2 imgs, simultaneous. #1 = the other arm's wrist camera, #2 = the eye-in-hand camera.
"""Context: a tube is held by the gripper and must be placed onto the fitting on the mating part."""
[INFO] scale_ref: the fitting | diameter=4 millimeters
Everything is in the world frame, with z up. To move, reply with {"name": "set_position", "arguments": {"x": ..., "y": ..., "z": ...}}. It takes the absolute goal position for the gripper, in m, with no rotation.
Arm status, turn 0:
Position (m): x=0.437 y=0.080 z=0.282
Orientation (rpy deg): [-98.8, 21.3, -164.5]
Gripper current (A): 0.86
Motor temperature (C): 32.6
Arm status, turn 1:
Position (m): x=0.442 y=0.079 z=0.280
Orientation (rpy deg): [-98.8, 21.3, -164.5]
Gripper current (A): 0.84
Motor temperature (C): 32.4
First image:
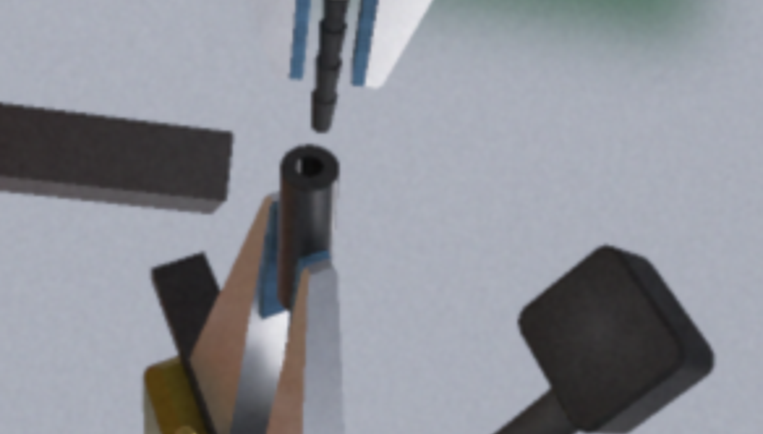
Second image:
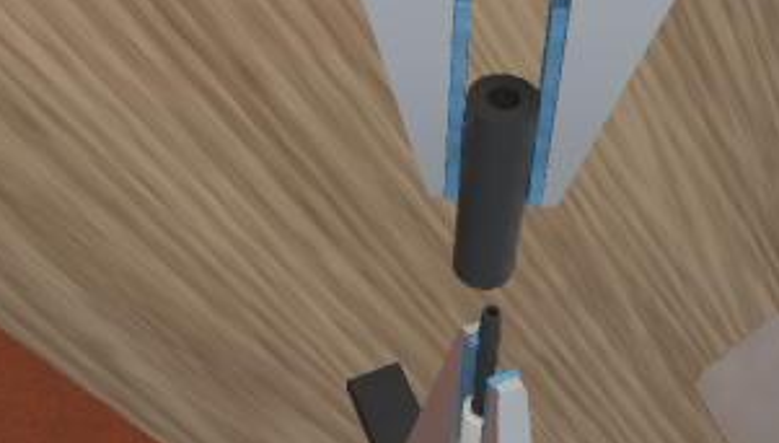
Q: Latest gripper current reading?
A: 0.84 A

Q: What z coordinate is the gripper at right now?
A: 0.280 m

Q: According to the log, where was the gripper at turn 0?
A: x=0.437 y=0.080 z=0.282
